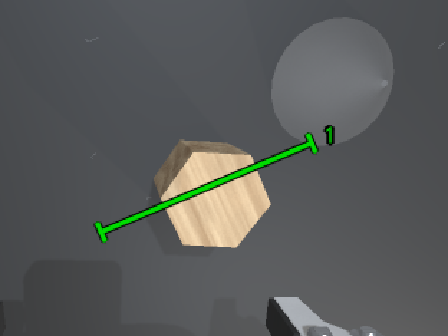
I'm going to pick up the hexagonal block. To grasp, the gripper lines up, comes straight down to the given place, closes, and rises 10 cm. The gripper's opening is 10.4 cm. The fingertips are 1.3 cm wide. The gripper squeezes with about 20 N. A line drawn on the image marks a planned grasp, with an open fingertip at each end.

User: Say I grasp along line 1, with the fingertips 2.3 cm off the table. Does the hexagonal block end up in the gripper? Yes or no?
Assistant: Yes
